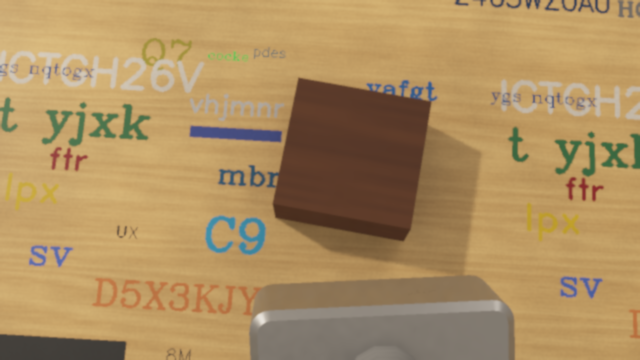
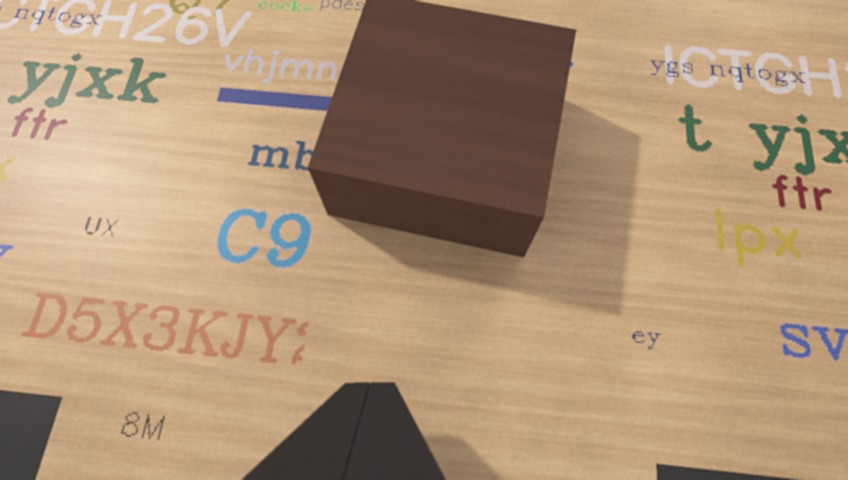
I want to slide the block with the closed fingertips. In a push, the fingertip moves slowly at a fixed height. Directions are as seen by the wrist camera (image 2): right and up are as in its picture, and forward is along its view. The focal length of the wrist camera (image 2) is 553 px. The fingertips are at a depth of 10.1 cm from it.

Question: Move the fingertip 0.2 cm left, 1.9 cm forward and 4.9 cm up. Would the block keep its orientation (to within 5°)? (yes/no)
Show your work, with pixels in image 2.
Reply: The push goes from [372, 421] to [372, 165].
In image 2, it goes mostly up.
The center of mass is at [446, 126]. Projected to the push's height, it's at [446, 131].
The push's line passes left of the center of mass.
Pushing up, left of the center of mass, turns it clockwise.
Answer: no
